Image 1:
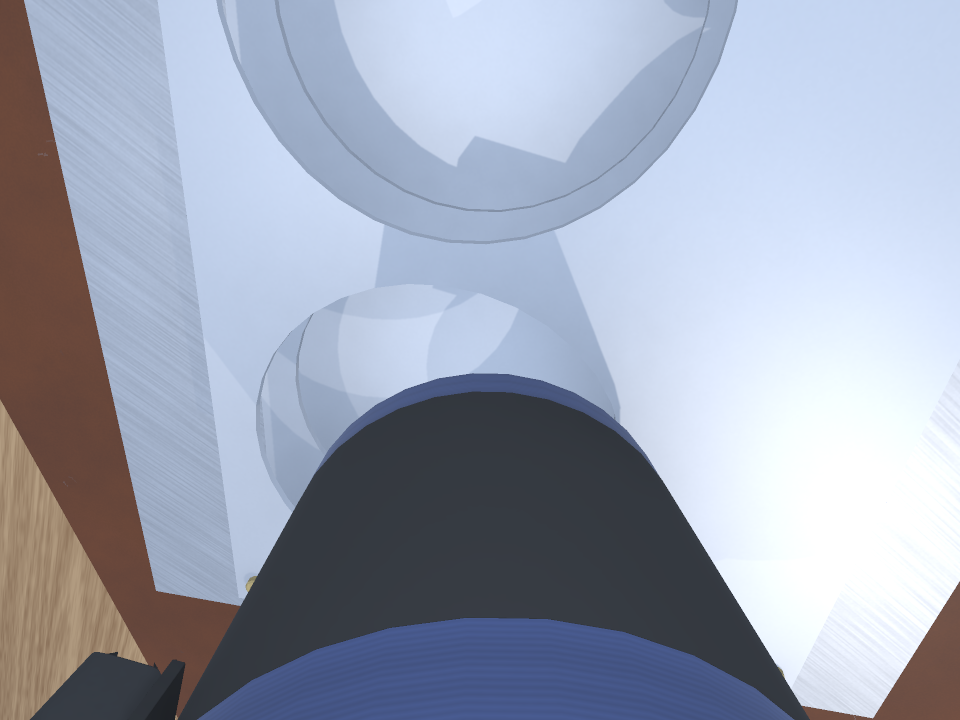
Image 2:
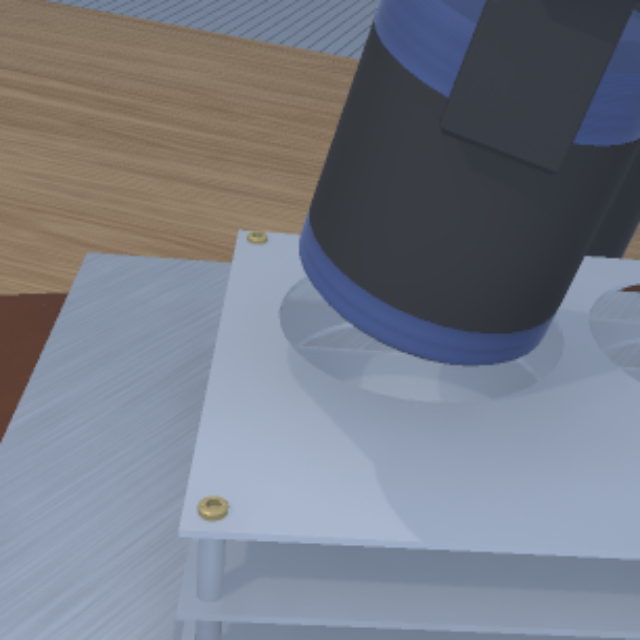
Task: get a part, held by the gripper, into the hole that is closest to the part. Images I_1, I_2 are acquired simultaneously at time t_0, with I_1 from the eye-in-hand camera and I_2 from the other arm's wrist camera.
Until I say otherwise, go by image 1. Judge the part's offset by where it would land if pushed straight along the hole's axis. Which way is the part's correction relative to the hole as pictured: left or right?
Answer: Left
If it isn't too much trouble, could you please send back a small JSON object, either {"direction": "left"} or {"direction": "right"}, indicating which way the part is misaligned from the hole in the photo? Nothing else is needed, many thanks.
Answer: {"direction": "right"}
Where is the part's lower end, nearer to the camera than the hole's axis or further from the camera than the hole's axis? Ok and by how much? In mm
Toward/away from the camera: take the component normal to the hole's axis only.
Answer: Further, 1.0 mm
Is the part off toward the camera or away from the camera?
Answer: away from the camera
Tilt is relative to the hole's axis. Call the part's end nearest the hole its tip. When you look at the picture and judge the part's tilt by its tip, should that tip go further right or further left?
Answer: The tip should go further right.
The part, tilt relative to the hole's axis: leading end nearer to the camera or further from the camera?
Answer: Further
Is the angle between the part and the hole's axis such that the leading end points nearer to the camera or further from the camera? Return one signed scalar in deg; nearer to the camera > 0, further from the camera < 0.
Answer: -13
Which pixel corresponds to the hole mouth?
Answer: (433, 458)
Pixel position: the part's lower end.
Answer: (485, 542)
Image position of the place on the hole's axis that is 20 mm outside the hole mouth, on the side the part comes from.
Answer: (408, 532)
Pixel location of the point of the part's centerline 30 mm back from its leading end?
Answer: (488, 681)
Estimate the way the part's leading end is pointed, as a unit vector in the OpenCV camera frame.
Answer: [0.00, -0.27, 0.96]
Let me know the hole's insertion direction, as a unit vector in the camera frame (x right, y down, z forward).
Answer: [0.13, -0.46, 0.88]
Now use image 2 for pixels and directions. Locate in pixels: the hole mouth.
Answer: (422, 321)
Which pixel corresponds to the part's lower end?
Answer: (423, 283)
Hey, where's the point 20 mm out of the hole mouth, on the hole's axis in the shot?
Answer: (431, 248)
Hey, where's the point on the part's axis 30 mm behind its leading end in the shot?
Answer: (468, 173)
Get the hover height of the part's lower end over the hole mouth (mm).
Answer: 17.0 mm
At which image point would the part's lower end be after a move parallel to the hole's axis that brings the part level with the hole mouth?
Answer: (415, 346)
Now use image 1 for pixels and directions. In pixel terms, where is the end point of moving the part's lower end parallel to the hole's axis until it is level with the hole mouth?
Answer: (496, 478)
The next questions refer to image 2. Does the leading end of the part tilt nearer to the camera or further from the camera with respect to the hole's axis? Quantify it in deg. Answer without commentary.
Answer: Further, 5 degrees
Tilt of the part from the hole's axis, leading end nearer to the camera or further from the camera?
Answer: Further
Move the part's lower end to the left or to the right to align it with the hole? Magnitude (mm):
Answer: Right, 1.0 mm
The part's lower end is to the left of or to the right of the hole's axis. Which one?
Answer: Left
